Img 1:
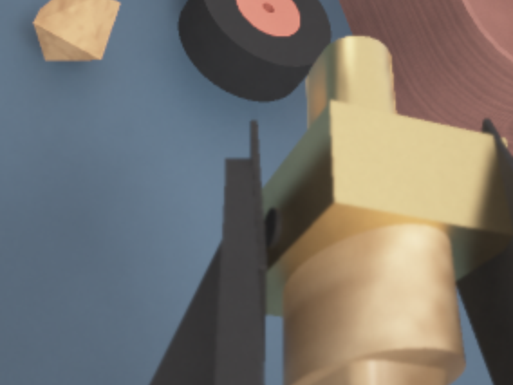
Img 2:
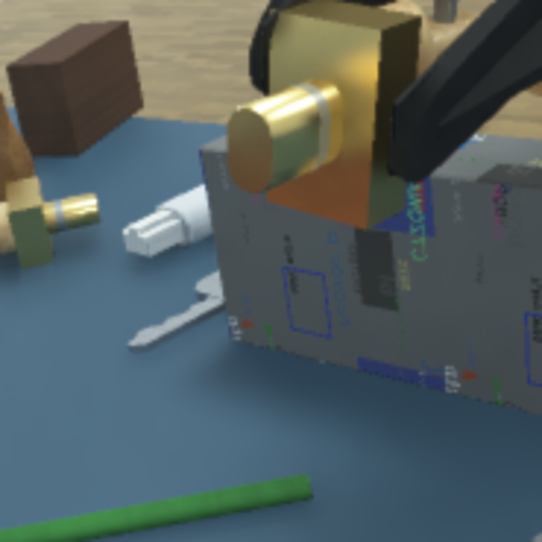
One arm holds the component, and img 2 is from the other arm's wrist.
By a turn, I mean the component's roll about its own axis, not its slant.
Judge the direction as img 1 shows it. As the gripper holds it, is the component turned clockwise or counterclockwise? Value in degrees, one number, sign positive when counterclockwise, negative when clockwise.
-18

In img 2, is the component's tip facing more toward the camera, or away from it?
toward

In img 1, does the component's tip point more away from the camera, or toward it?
away
